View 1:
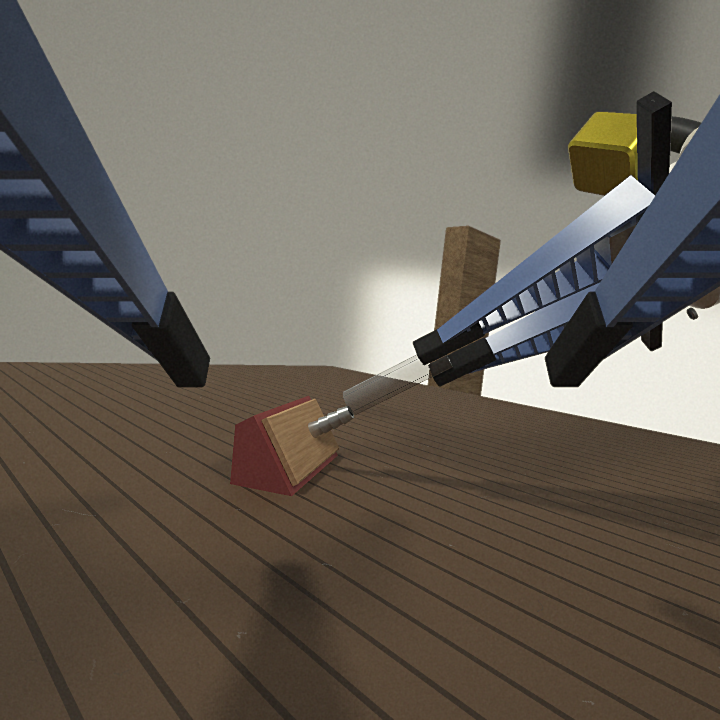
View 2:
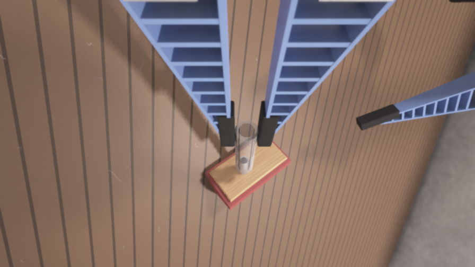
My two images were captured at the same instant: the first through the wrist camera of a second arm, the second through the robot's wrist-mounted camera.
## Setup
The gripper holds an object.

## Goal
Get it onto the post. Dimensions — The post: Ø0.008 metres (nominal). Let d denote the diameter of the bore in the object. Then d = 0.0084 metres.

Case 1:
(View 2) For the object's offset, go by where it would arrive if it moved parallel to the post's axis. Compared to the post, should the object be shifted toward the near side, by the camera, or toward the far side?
Toward the far side, 4.8 mm.

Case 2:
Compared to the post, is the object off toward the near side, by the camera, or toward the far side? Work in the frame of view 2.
Toward the near side, 4.8 mm.

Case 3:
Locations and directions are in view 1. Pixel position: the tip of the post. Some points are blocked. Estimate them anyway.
[350, 412]

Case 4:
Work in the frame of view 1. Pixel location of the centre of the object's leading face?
[349, 403]

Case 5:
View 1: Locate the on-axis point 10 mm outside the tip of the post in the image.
[369, 402]

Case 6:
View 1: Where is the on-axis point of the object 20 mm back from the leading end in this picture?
[386, 384]

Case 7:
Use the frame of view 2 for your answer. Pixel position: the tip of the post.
[243, 159]

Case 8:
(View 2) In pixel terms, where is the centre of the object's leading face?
[243, 165]

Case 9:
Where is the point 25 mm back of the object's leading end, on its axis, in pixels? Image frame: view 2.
[245, 150]

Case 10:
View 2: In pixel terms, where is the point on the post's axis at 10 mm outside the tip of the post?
[244, 153]

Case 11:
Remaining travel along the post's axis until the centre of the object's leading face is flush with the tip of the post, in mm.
0.2 mm

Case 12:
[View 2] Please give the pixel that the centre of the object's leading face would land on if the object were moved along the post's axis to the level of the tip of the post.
[243, 165]

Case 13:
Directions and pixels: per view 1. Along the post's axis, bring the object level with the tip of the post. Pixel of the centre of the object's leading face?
[348, 403]
